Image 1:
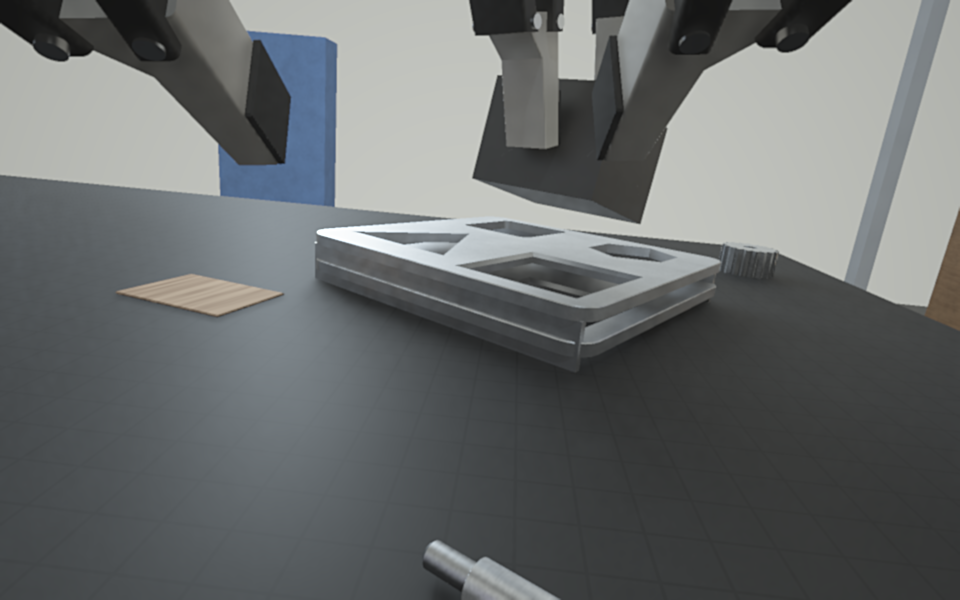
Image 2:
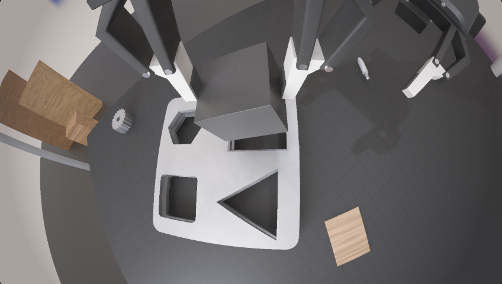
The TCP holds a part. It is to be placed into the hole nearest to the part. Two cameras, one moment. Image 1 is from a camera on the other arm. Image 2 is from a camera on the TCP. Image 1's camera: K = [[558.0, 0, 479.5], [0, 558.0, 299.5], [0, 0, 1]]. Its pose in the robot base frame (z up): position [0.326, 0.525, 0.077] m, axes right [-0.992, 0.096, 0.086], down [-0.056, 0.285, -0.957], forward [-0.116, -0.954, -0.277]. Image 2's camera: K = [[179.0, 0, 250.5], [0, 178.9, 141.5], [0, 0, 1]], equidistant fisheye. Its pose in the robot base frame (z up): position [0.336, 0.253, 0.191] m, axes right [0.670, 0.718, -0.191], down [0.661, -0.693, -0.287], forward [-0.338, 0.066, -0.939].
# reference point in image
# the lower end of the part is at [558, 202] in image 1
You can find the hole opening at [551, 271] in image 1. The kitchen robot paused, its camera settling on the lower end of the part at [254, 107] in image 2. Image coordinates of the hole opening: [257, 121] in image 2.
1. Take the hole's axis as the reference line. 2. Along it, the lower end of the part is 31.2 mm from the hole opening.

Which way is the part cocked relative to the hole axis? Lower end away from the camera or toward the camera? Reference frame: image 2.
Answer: toward
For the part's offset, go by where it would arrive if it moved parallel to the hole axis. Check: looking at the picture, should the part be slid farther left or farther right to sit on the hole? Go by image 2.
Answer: Farther left
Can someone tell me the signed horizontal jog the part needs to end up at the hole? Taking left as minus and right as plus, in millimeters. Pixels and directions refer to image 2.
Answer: -2.2 mm
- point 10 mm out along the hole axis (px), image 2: [256, 118]
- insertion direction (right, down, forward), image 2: [0.19, 0.29, 0.94]
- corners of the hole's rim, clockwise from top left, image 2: [232, 99], [284, 96], [286, 148], [229, 149]
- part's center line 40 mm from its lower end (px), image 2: [232, 81]
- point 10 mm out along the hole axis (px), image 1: [553, 249]
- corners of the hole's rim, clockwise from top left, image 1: [460, 265], [533, 252], [637, 276], [574, 296]
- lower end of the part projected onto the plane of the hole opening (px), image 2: [259, 121]
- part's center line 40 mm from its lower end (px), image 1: [583, 109]
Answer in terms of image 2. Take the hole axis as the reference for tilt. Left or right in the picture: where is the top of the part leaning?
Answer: Left
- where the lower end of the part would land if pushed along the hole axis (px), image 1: [550, 272]
